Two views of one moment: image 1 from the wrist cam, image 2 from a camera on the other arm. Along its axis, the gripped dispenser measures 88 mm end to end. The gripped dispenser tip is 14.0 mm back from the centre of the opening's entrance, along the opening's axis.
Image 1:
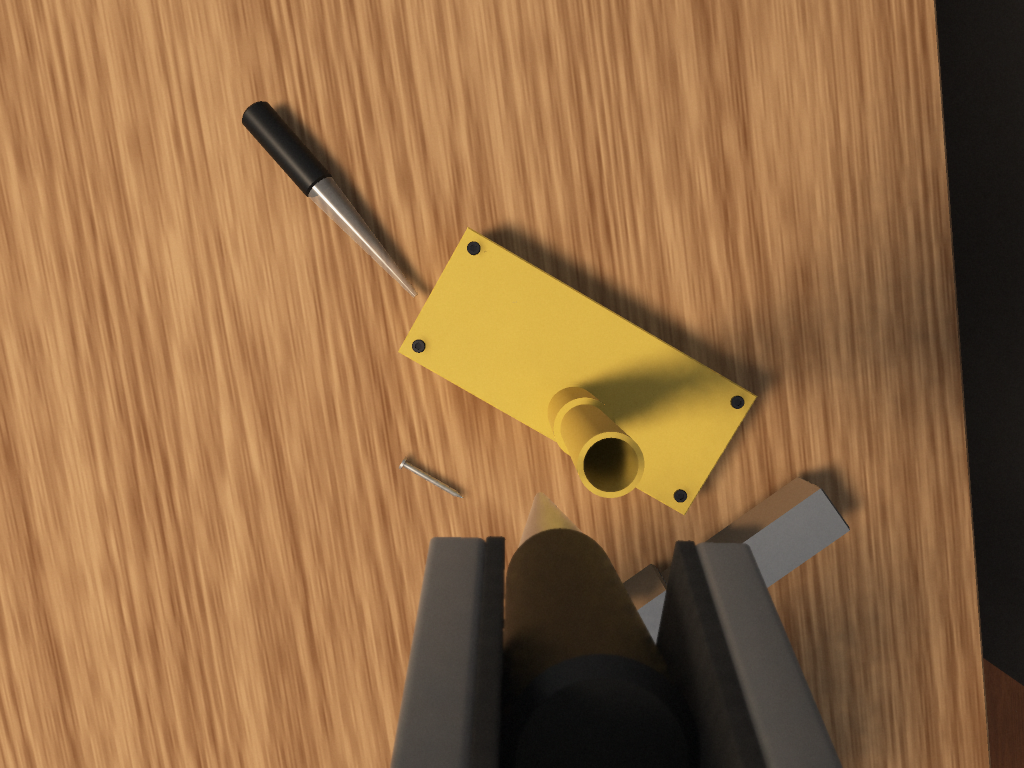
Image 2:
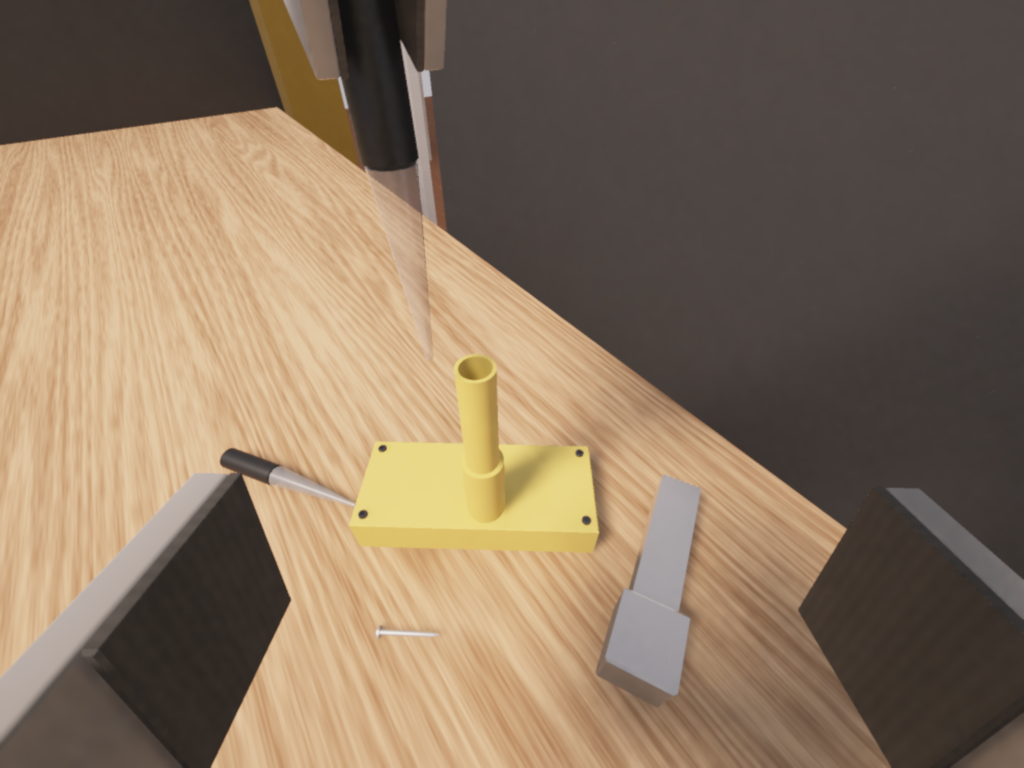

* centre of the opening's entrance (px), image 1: (610, 465)
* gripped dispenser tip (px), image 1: (540, 498)
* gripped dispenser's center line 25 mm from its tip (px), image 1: (547, 526)
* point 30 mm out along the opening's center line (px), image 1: (636, 500)
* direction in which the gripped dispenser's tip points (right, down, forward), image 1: [-0.01, -0.01, 1.00]
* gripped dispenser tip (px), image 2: (429, 357)
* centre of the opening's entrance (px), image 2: (475, 368)
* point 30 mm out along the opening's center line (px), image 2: (469, 291)
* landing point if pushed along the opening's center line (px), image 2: (435, 390)
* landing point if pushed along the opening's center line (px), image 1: (538, 481)
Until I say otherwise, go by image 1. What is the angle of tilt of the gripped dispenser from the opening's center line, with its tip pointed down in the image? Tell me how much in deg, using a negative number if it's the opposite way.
4
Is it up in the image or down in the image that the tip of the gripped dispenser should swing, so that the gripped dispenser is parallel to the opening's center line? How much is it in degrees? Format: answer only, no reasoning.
4° up
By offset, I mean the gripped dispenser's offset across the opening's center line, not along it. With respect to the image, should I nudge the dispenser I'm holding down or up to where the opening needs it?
up
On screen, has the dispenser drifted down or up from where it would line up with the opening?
Down
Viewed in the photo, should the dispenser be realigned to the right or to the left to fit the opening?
Right
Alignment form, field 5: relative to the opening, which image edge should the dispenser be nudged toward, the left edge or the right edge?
Right edge
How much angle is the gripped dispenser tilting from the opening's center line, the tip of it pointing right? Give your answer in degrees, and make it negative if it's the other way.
0
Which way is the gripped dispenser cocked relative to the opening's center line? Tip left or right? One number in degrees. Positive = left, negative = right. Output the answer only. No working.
0
